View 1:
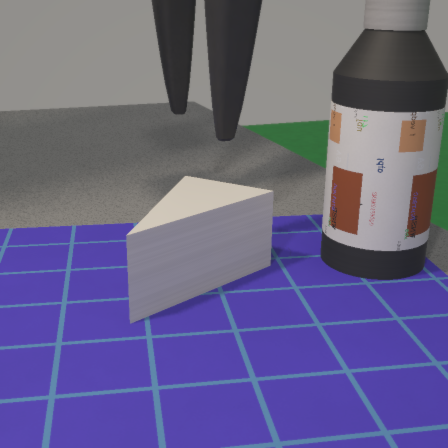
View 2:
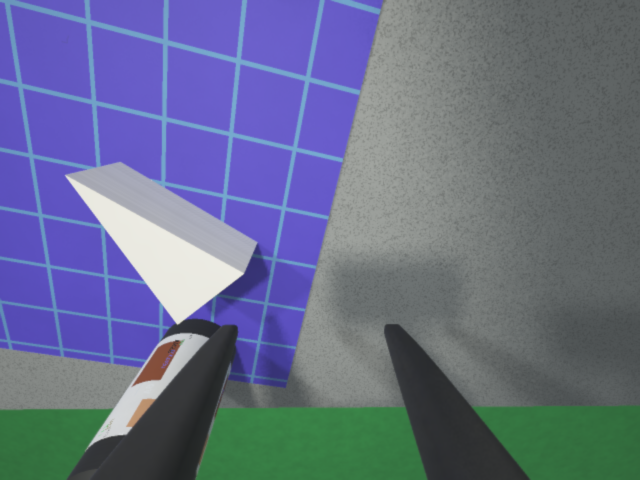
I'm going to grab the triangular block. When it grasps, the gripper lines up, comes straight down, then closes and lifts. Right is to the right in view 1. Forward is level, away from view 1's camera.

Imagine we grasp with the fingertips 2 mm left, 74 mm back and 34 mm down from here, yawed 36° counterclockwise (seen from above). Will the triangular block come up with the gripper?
Yes.
